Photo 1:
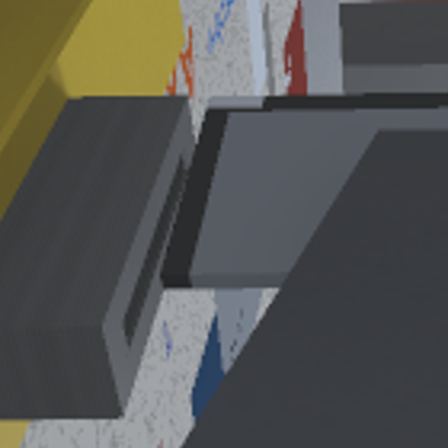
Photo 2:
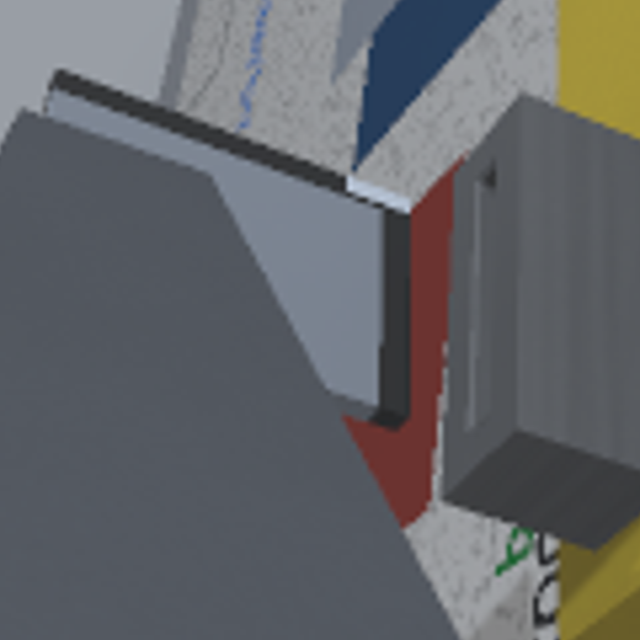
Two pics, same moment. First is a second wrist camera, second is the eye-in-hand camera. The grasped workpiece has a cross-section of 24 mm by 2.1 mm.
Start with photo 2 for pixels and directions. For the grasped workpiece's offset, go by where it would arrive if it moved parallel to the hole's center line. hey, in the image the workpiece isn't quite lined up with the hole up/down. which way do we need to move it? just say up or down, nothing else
up
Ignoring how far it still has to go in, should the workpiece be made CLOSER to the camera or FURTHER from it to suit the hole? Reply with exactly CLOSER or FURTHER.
CLOSER
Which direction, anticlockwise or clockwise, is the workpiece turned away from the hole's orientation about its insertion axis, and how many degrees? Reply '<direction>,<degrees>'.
anticlockwise,6
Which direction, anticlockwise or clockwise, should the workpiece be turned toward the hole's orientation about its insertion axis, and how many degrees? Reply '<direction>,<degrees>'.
clockwise,6
